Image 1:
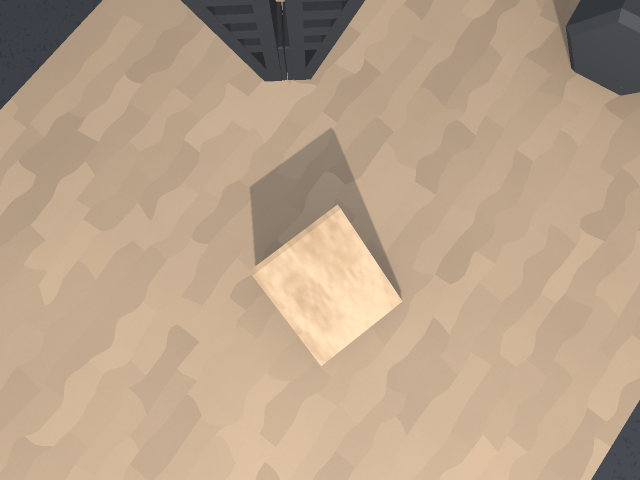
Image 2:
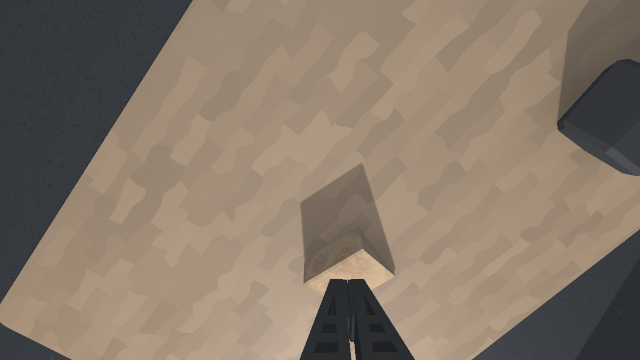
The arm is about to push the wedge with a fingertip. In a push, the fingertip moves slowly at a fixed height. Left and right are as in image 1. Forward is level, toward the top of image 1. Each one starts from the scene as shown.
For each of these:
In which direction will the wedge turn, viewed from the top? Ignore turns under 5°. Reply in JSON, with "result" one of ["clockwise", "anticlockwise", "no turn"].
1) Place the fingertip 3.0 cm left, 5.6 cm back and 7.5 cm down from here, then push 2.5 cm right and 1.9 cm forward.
{"result": "clockwise"}
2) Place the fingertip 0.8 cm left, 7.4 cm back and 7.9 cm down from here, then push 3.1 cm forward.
{"result": "clockwise"}
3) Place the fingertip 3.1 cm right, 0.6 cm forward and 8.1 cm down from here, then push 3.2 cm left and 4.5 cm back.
{"result": "anticlockwise"}
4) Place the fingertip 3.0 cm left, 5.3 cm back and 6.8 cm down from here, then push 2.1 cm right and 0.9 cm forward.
{"result": "clockwise"}
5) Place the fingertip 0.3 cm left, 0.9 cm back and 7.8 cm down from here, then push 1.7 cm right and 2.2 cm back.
{"result": "clockwise"}
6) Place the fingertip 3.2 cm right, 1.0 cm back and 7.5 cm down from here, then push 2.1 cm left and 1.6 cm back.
{"result": "anticlockwise"}
